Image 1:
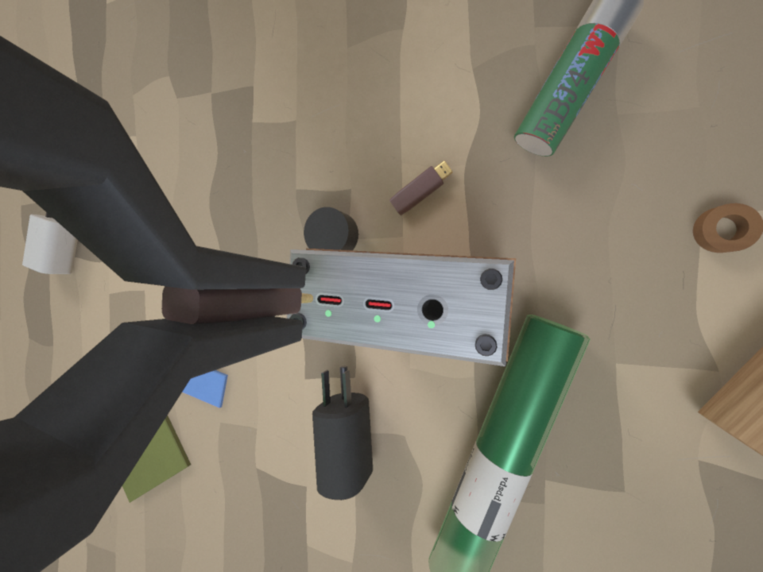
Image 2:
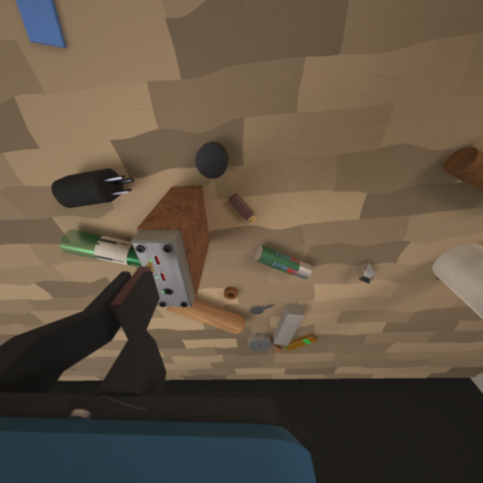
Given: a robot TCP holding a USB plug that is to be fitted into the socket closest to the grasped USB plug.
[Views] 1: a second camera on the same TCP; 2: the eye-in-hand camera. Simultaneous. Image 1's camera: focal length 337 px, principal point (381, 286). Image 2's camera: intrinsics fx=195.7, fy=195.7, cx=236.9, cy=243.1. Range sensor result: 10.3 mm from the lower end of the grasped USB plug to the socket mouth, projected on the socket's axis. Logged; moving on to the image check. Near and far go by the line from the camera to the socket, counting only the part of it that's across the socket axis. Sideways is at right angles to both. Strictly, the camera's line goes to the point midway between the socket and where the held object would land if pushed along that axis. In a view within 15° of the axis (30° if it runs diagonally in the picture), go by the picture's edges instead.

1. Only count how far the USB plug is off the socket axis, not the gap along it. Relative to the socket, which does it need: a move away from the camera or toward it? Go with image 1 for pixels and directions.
toward
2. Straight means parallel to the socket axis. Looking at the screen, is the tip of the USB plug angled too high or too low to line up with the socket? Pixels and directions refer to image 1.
Too low
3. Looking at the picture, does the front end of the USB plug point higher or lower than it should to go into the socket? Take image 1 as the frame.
lower
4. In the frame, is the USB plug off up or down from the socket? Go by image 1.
up
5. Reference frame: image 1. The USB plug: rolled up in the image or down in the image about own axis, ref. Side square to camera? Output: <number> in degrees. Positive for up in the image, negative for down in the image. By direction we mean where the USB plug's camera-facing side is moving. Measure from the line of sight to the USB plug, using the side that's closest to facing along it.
-8
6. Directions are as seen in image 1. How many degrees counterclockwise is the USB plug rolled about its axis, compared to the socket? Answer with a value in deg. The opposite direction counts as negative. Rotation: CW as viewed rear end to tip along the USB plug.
0
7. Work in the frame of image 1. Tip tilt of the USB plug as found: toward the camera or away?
As found, the tip is tilted 7° toward the camera.
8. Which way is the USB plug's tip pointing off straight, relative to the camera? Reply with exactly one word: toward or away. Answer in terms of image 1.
toward
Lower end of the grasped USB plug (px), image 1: (301, 297)
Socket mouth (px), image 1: (329, 299)
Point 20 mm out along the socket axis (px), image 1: (294, 304)
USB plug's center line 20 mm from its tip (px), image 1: (247, 300)
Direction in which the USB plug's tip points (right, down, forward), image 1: [0.42, 0.00, 0.91]
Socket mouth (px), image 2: (157, 260)
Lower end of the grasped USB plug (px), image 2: (151, 266)
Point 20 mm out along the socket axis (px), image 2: (145, 282)
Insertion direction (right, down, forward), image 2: [0.03, -0.59, 0.80]
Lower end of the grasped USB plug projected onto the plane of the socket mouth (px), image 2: (157, 256)
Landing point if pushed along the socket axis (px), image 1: (318, 295)
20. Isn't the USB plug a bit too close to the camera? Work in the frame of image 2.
Yes
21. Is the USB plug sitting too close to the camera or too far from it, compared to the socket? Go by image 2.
Too close
